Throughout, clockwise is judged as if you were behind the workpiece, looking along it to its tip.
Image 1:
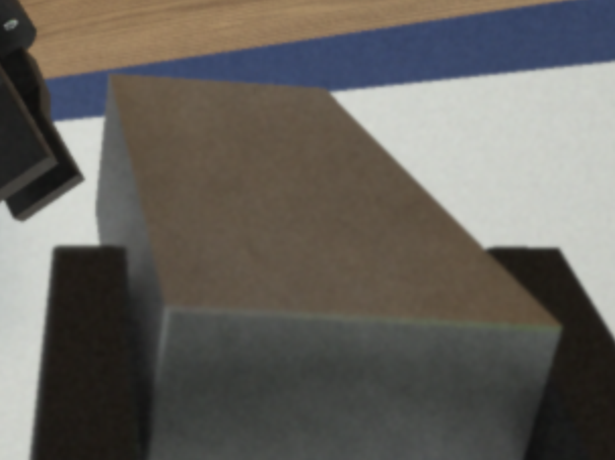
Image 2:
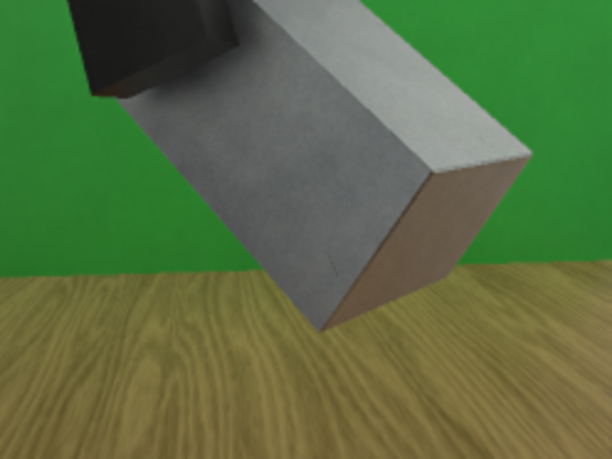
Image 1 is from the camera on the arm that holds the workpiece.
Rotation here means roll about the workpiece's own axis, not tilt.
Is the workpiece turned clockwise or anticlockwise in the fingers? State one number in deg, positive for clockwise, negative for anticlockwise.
5
